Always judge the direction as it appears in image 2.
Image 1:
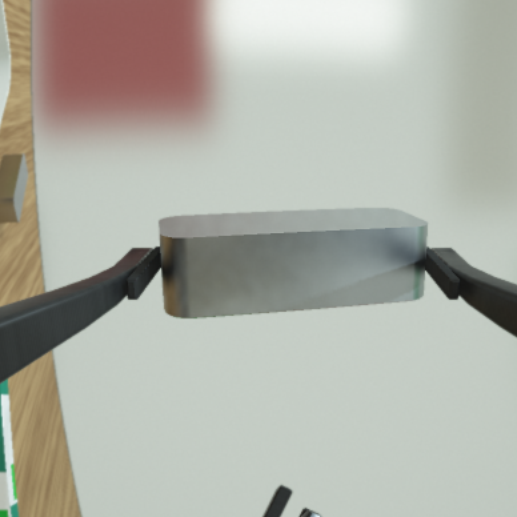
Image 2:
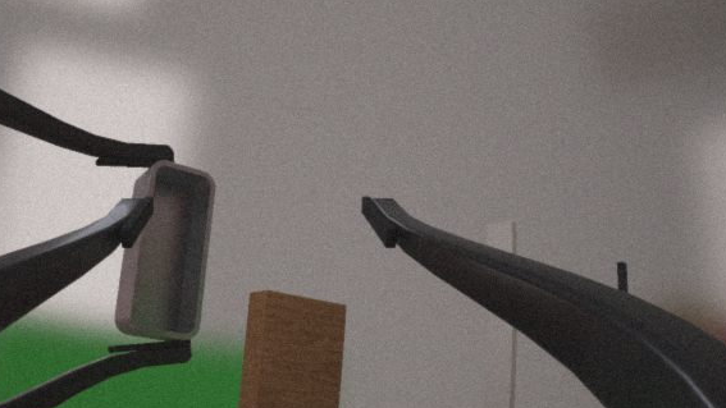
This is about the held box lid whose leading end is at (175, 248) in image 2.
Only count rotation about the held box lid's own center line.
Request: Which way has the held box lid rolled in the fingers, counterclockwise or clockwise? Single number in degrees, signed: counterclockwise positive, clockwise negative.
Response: -13
